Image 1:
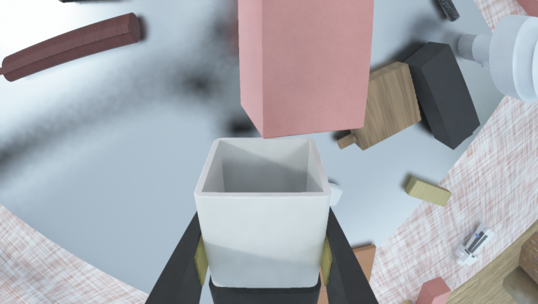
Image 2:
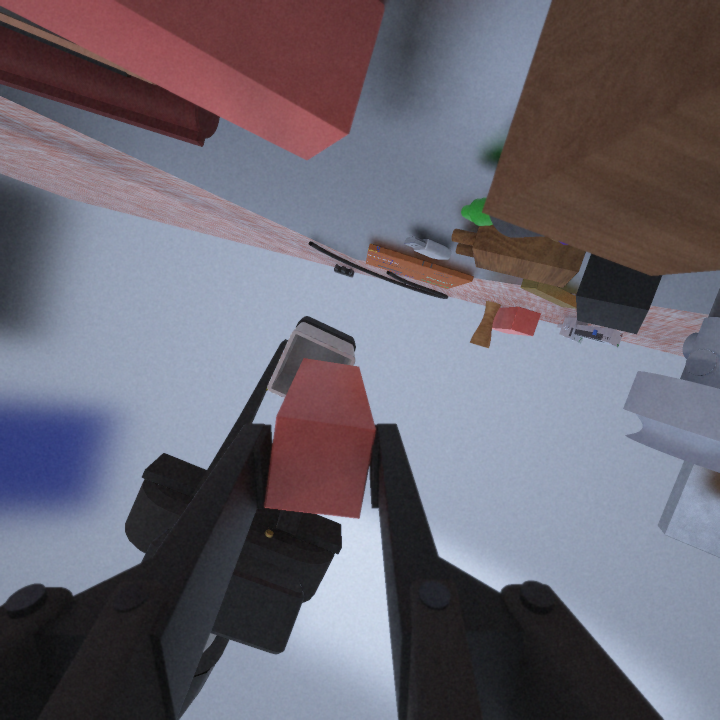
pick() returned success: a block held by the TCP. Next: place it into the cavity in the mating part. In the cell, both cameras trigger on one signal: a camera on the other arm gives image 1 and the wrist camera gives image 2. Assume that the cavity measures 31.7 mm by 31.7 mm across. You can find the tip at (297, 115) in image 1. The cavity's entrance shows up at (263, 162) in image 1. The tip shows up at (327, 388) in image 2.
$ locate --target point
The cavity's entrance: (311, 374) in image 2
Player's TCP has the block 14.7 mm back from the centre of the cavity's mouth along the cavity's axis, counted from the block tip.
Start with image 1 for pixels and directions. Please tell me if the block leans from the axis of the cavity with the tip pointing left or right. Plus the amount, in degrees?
0°

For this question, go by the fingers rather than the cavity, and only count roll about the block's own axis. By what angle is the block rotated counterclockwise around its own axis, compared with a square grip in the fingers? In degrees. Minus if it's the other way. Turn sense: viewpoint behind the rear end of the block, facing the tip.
-9

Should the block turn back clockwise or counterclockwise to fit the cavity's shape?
clockwise

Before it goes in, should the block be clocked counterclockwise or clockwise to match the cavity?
clockwise

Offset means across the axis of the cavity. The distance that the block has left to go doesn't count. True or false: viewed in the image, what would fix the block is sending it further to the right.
False

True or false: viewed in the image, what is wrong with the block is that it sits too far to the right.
True

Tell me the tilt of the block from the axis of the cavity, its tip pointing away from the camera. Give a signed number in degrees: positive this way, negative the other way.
-1

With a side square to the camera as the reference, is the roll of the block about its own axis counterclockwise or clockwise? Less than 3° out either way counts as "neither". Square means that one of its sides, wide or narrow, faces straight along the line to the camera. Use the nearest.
counterclockwise

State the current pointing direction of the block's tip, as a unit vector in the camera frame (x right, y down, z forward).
[0.00, 0.89, 0.45]

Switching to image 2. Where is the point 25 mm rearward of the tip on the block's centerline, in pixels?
(325, 404)

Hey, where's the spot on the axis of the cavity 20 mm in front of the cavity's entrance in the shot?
(308, 384)

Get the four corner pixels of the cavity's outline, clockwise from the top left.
(295, 333), (352, 359), (326, 412), (270, 388)

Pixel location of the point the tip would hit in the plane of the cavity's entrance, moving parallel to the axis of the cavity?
(328, 381)

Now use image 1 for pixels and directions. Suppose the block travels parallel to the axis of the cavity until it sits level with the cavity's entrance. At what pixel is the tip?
(295, 161)
